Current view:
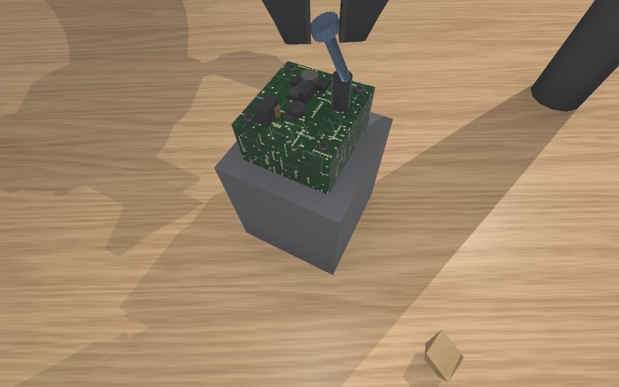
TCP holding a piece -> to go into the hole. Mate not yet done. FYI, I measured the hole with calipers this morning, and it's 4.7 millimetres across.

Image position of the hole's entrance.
[342, 75]
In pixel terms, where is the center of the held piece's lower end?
[345, 78]
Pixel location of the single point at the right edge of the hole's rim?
[348, 76]
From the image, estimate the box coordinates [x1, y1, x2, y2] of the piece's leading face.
[340, 74, 350, 82]
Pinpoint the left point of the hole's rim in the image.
[336, 75]
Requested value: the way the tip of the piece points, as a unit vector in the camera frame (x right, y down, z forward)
[0.39, 0.43, 0.81]
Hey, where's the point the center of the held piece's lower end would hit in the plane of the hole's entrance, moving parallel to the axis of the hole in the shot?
[345, 83]
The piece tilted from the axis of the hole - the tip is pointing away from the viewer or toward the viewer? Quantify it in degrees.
6° away
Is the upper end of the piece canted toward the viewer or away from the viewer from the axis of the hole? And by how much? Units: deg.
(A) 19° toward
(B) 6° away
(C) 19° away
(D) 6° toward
D
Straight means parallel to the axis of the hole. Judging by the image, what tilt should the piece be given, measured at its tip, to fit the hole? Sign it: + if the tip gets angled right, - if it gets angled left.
-21°
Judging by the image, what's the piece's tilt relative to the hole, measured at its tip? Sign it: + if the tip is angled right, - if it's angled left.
21°
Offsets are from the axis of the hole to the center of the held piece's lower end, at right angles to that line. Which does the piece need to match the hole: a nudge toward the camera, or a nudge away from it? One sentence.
It needs a nudge away from the camera.
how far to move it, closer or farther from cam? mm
farther, 4.6 mm
